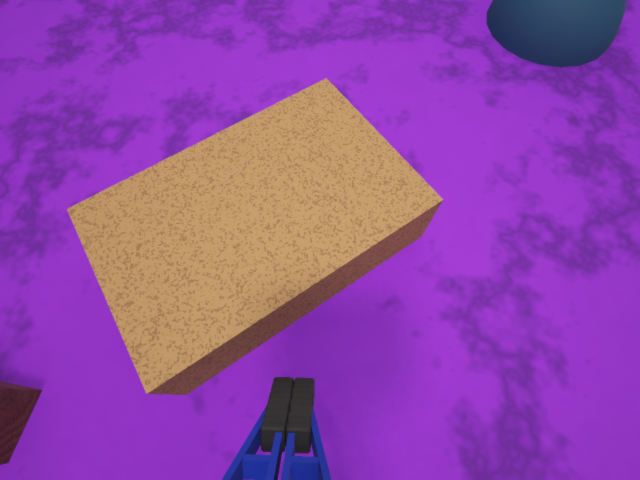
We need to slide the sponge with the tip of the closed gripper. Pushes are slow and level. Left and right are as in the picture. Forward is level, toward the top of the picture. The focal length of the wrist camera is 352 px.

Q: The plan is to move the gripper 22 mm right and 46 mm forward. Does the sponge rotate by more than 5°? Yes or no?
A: Yes

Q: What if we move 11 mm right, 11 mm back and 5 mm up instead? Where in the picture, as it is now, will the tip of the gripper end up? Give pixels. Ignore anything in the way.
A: [330, 427]

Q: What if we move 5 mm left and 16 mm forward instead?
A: [280, 334]

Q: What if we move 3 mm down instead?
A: [295, 387]

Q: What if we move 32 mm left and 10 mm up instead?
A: [179, 386]

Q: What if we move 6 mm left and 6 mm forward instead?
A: [276, 368]
